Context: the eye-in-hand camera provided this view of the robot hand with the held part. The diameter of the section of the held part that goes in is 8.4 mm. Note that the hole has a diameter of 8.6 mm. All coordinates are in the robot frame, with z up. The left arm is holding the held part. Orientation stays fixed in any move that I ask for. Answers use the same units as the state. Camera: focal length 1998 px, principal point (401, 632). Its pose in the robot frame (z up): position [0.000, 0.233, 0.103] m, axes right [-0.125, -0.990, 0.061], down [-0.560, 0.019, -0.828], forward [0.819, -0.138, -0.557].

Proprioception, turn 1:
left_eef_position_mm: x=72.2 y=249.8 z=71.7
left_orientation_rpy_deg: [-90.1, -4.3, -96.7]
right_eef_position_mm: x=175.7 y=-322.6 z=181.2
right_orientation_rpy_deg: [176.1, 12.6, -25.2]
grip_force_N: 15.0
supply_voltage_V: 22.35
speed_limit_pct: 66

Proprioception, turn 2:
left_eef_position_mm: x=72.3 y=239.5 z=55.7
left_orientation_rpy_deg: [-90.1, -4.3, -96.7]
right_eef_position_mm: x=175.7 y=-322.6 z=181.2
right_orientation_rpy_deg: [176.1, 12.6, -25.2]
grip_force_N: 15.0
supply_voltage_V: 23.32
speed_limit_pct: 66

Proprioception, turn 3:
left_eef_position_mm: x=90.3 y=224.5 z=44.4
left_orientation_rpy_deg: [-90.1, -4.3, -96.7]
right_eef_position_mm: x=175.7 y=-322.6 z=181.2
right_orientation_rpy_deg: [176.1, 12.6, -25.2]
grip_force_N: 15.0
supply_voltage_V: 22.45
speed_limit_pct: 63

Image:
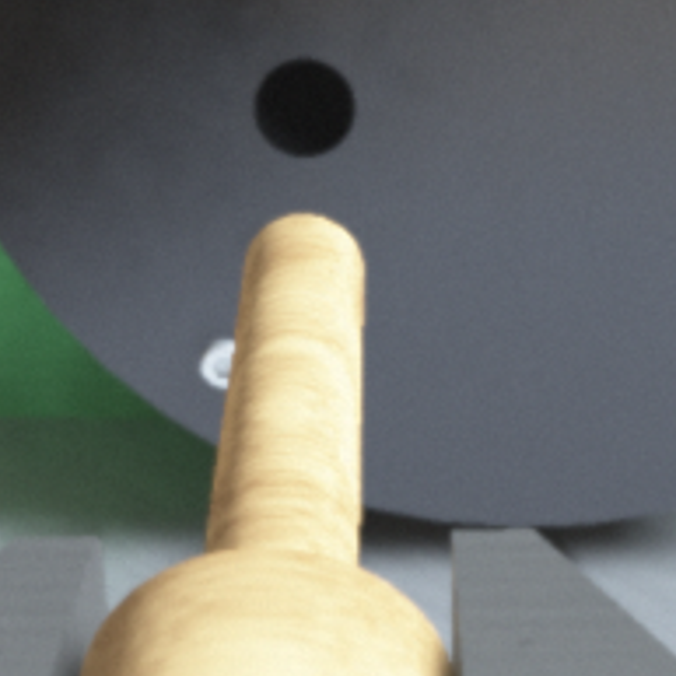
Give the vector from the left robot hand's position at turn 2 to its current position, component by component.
x=18.0 y=-15.0 z=-11.3
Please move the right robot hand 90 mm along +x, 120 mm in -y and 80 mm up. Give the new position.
x=265.7 y=-442.6 z=261.2
